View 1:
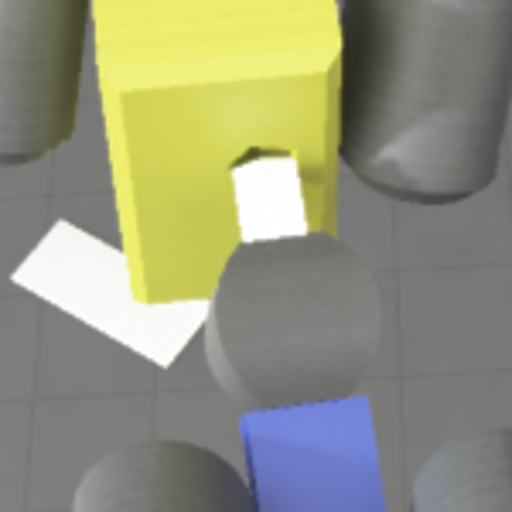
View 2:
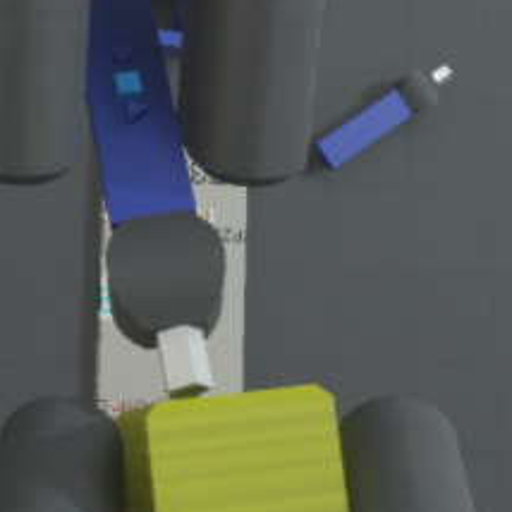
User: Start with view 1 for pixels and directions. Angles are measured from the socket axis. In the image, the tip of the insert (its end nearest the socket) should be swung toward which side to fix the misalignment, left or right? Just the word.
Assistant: right
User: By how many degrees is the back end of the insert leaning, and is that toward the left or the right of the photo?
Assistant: 2°, toward the right.
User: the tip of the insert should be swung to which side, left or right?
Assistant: right
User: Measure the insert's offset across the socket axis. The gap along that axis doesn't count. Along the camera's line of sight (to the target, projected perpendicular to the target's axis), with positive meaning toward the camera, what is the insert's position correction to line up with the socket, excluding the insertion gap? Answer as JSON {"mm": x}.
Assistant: {"mm": -1}
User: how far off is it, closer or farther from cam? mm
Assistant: closer, 1 mm
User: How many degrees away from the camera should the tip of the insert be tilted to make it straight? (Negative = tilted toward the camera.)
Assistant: 18°
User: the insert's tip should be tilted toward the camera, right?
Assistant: no
